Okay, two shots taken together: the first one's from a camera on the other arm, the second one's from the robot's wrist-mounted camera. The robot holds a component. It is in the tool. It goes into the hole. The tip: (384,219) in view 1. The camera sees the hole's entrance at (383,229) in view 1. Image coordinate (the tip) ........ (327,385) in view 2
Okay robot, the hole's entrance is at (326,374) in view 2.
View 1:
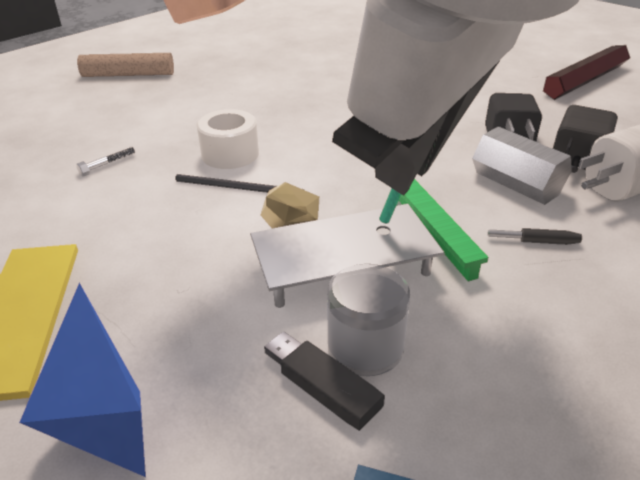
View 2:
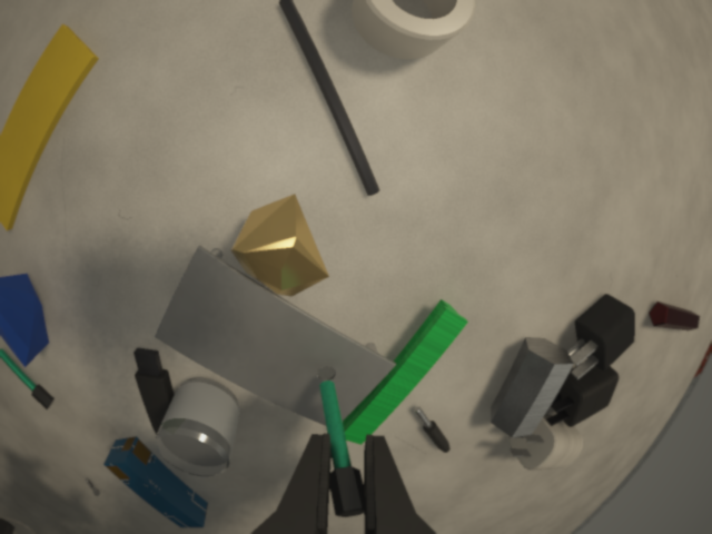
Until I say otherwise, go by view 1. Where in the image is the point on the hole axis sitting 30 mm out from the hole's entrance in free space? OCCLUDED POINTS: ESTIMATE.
(387,179)
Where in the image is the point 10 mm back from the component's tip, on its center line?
(390,204)
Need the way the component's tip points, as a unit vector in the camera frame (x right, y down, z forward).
[-0.23, 0.71, 0.67]
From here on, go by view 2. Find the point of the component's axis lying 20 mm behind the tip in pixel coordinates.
(335,431)
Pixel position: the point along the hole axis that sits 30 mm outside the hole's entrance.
(332,431)
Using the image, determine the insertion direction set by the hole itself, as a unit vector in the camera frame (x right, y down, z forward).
[-0.13, -0.33, 0.94]
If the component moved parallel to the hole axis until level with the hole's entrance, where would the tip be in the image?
(326,374)
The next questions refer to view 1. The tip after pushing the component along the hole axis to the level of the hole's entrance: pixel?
(383,230)
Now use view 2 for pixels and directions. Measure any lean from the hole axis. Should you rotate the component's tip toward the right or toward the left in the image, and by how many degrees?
Toward the right, 3.5°
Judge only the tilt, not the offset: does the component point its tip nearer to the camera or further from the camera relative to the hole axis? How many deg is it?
14.6° nearer
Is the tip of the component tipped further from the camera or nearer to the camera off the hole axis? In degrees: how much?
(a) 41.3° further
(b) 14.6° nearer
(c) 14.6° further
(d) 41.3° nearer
b
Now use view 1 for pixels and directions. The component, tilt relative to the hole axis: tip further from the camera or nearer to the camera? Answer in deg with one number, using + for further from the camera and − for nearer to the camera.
3.7
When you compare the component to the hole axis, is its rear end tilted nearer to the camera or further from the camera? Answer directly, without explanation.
nearer
